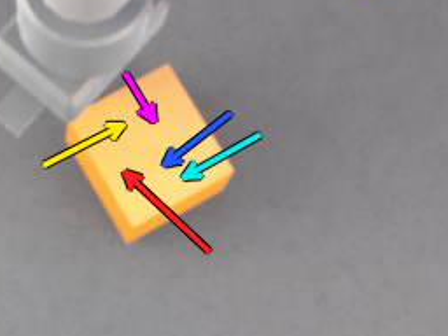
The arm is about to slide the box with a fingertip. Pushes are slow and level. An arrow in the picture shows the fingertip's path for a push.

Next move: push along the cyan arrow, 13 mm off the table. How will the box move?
It slides, and turns clockwise by about 25° (seen from above).

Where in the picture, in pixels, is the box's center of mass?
[147, 155]

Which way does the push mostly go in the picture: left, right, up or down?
left

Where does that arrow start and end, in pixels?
From [258, 135] to [184, 177]
